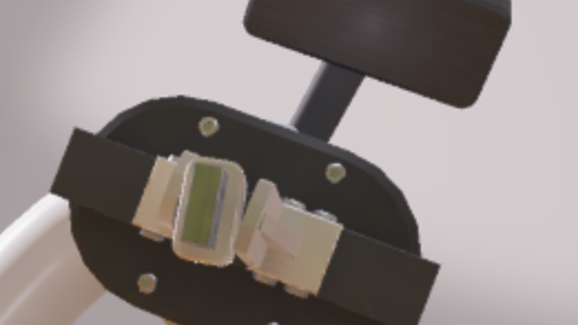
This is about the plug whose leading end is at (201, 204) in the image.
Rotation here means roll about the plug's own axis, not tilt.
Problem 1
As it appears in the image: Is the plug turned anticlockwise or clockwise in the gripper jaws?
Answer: anticlockwise
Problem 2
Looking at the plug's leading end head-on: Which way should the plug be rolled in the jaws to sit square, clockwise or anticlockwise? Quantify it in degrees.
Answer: clockwise, 10.6°
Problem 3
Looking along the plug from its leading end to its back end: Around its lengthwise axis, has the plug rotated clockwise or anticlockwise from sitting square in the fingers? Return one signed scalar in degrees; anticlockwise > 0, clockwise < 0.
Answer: 10.6
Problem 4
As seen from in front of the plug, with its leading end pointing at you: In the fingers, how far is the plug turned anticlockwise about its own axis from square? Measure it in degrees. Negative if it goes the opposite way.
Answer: 10.6
